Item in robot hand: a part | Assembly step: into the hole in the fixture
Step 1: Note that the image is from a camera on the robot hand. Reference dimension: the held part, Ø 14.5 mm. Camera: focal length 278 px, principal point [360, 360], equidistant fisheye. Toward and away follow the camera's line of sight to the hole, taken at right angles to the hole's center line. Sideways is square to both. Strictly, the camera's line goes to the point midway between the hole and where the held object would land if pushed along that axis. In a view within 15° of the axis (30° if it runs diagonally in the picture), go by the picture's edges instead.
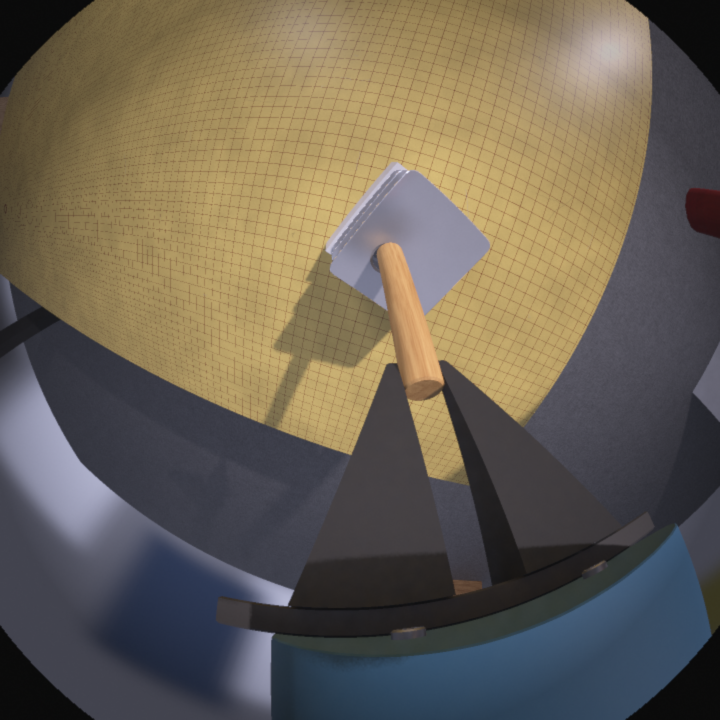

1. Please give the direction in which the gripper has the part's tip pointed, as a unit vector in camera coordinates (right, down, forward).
[-0.05, -0.78, 0.63]

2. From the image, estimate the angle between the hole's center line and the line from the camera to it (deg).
20 deg

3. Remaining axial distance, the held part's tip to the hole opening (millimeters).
2 mm

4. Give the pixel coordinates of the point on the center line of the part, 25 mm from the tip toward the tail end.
[396, 278]

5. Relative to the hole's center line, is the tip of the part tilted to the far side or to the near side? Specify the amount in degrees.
Near side, 11 deg

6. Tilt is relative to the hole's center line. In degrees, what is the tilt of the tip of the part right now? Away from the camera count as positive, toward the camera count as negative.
-11°

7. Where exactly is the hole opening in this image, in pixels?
[386, 259]

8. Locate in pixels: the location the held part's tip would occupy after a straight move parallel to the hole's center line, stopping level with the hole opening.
[389, 252]

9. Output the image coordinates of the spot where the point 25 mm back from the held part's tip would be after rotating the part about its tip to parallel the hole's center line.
[397, 268]

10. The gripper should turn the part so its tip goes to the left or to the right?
So the tip goes to the left.

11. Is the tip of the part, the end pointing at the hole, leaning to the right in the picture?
Yes

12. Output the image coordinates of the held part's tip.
[389, 253]

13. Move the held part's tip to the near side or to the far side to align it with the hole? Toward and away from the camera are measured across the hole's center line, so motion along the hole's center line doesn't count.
Far side

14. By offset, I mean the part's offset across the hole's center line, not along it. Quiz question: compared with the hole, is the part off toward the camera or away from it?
Toward it
